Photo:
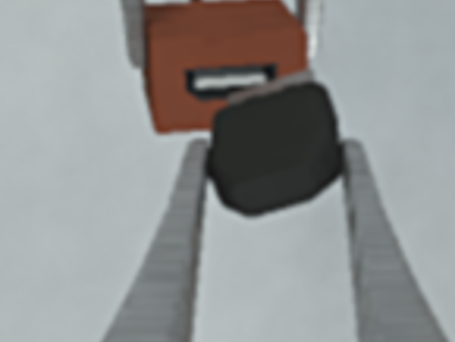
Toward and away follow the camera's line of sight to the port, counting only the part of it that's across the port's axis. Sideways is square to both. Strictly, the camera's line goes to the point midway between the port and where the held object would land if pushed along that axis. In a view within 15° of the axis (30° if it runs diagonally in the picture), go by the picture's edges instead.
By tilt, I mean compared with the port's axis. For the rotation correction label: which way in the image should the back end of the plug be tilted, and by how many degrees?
Right, 13°
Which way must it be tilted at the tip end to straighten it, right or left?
left
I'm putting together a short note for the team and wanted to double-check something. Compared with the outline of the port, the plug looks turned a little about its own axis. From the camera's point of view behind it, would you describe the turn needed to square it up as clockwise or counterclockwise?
Clockwise
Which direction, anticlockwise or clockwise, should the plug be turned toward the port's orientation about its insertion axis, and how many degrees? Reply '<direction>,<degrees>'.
clockwise,19
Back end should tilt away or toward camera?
toward
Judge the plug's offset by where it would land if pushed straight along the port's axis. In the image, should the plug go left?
Yes
